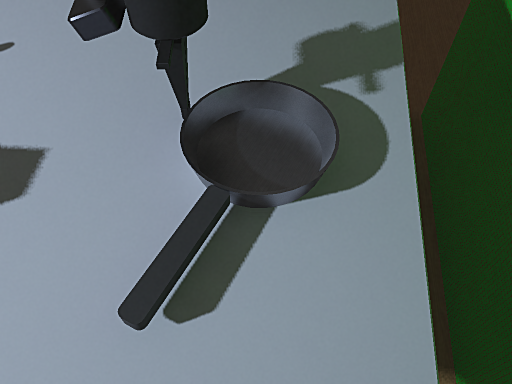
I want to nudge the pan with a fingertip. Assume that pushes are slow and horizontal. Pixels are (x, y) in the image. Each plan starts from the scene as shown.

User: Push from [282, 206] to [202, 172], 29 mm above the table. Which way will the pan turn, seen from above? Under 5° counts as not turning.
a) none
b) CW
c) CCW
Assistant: b

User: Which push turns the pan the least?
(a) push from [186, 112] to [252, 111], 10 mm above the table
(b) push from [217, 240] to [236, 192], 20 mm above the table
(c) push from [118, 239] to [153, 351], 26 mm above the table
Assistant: (b)

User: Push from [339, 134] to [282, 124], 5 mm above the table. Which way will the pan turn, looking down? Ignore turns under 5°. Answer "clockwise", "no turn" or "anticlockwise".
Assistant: anticlockwise

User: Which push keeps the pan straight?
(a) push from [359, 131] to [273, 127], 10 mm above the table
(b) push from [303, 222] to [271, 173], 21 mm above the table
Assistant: (b)

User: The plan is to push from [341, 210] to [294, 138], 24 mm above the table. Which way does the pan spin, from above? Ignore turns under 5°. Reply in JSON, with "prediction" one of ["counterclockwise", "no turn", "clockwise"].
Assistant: {"prediction": "counterclockwise"}

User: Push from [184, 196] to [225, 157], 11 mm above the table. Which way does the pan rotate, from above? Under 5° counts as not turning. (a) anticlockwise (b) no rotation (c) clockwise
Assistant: c

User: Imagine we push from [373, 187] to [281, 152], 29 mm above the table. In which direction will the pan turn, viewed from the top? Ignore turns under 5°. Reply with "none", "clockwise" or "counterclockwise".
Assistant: none

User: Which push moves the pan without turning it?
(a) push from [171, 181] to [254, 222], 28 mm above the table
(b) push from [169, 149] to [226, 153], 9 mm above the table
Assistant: (b)

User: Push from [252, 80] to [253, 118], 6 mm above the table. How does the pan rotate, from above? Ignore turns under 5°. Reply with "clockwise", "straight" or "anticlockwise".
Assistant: straight

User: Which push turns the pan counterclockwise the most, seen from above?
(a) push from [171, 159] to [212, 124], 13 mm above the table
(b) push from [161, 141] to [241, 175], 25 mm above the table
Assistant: (b)
